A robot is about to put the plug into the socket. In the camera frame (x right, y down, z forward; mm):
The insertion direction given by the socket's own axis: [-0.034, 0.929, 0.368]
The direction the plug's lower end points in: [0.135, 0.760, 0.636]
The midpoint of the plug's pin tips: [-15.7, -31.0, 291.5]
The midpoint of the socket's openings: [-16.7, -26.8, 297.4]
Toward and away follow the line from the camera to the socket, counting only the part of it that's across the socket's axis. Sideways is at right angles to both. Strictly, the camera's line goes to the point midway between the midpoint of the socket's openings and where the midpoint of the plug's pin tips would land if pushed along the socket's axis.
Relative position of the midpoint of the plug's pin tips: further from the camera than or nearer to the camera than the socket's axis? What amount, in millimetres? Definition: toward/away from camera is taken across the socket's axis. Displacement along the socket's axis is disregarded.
4.0 mm nearer

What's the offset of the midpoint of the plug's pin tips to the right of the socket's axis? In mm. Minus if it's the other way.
0.6

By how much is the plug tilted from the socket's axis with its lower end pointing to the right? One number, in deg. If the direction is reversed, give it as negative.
10

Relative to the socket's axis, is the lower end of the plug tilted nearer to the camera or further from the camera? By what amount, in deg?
18° further
